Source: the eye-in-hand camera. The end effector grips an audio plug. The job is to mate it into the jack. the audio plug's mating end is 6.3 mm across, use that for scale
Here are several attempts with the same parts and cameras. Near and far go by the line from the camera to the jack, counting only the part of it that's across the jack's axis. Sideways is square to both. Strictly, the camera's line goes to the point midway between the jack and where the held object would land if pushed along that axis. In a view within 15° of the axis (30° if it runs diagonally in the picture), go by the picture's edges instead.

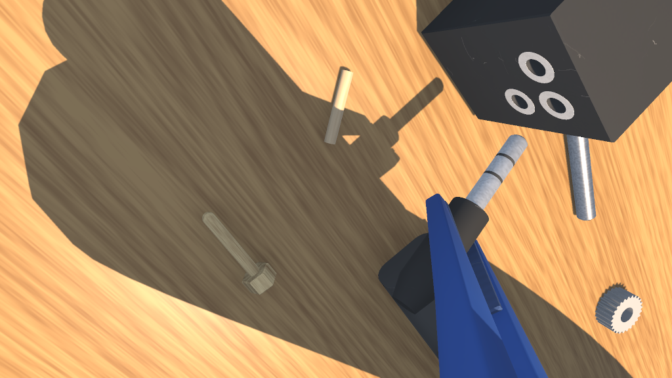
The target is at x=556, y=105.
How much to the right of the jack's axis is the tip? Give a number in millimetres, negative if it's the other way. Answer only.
-0.9
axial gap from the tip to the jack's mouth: 13.1 mm

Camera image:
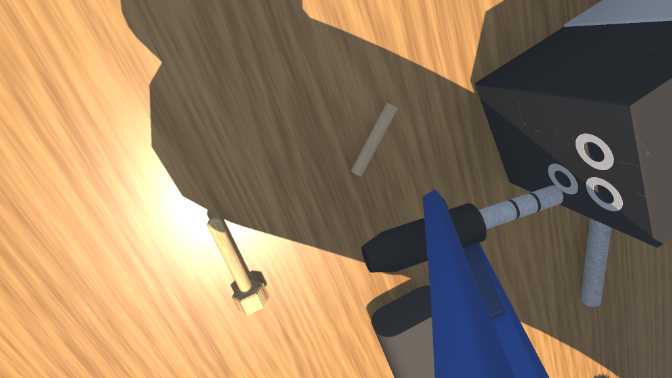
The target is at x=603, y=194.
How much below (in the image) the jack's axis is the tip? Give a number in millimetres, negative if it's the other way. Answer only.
-7.5
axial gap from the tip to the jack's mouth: 6.1 mm

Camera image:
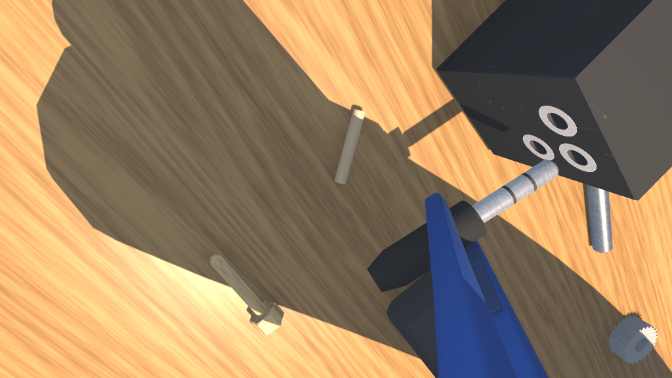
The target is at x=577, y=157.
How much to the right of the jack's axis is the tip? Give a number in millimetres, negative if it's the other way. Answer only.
-3.2
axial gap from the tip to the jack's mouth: 5.0 mm

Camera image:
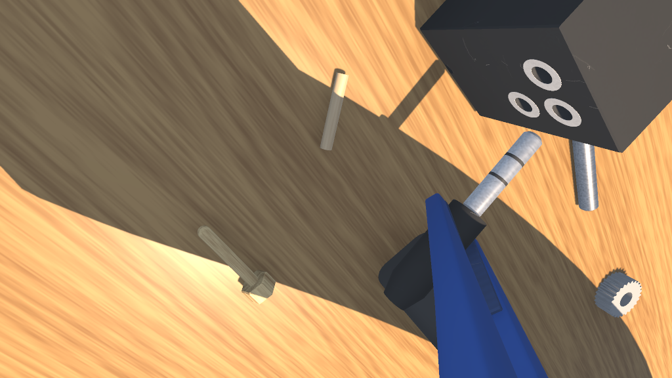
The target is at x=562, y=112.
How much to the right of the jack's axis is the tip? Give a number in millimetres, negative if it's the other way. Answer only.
-1.2
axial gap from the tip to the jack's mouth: 10.1 mm

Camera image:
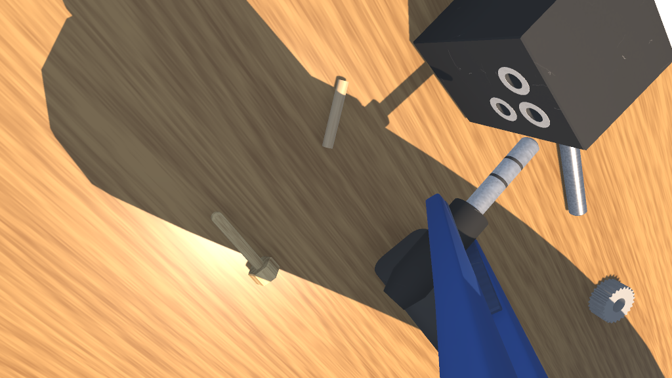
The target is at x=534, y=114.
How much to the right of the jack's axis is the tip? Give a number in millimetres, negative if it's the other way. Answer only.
+5.5
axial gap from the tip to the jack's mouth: 10.8 mm

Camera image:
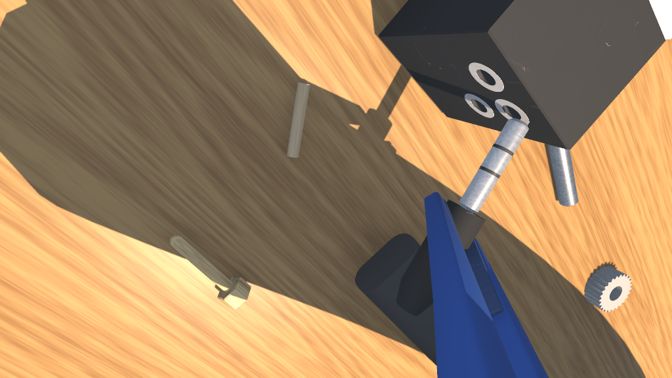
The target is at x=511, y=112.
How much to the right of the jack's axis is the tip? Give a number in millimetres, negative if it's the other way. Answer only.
+3.7
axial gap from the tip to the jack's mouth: 2.1 mm

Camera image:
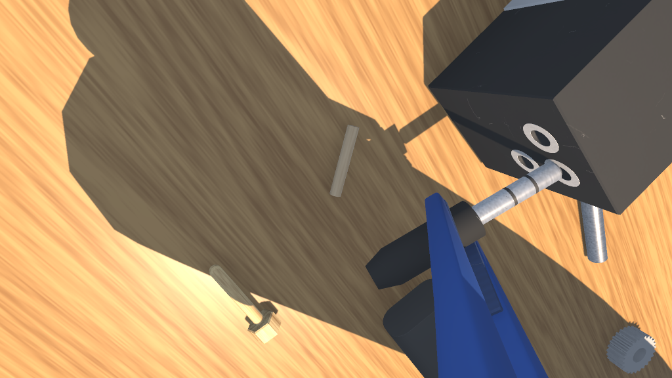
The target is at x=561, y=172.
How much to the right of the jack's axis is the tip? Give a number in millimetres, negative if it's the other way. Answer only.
-1.8
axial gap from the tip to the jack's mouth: 0.7 mm

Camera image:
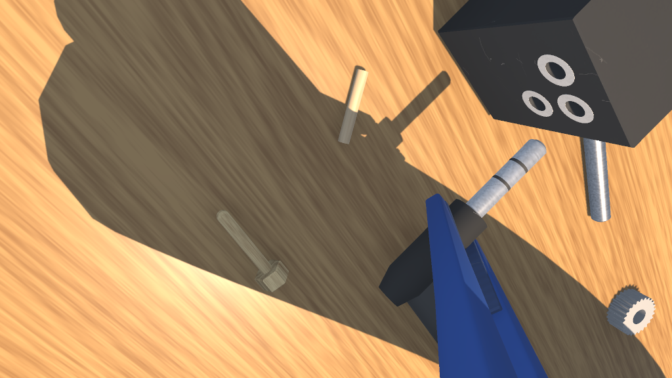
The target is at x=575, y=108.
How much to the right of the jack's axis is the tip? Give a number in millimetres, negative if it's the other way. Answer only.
0.0
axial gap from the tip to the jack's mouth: 15.6 mm
